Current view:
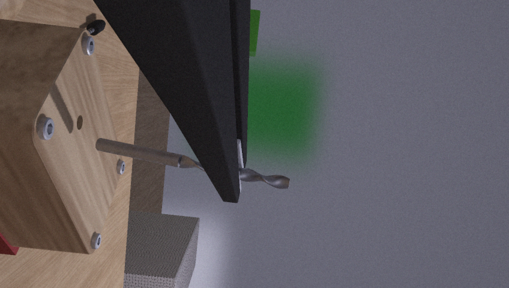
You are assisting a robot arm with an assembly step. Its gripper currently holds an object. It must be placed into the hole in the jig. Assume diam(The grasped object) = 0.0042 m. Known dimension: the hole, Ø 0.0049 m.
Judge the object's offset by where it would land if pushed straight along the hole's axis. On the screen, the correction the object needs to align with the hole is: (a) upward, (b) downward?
(a) upward
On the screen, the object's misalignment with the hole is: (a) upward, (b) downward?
(b) downward
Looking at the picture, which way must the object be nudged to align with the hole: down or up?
Up
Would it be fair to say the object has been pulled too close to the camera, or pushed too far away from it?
pulled
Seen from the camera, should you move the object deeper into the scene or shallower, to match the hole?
Deeper
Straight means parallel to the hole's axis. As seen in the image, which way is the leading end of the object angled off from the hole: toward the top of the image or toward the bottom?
top
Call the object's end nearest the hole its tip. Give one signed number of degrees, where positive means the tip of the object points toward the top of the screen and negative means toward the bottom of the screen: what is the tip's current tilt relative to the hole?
5
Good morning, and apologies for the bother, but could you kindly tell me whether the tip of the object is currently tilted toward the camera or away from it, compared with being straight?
Away
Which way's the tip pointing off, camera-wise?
Away from the camera.
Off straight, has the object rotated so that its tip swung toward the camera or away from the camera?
Away from the camera
